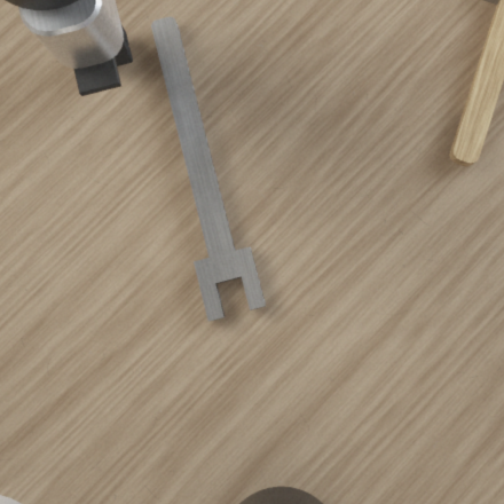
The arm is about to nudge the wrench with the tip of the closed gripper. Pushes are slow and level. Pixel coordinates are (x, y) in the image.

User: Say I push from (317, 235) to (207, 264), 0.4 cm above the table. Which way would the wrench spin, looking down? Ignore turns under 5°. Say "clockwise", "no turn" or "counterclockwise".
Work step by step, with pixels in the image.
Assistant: In the image, it goes mostly left.
The center of mass is at (202, 176).
The push's line passes below the center of mass.
Pushing left, below the center of mass, turns it clockwise.
Answer: clockwise
